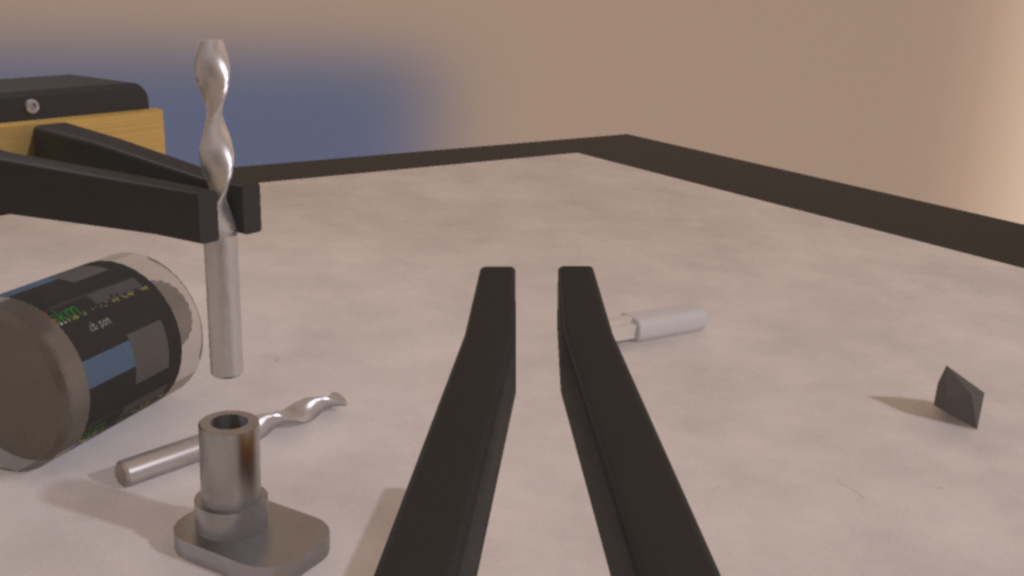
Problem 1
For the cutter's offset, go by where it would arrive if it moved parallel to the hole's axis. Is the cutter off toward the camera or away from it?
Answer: toward

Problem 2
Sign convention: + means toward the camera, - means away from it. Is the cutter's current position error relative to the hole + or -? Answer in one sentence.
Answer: The error is +.
